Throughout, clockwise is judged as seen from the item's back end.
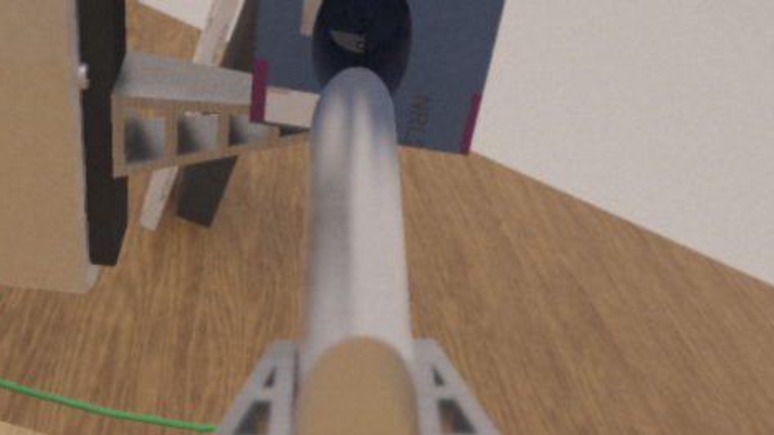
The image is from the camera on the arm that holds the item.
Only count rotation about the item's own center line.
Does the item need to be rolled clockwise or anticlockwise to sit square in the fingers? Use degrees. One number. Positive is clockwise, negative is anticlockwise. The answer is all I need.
-7
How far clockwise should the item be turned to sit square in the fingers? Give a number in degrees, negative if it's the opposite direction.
-7
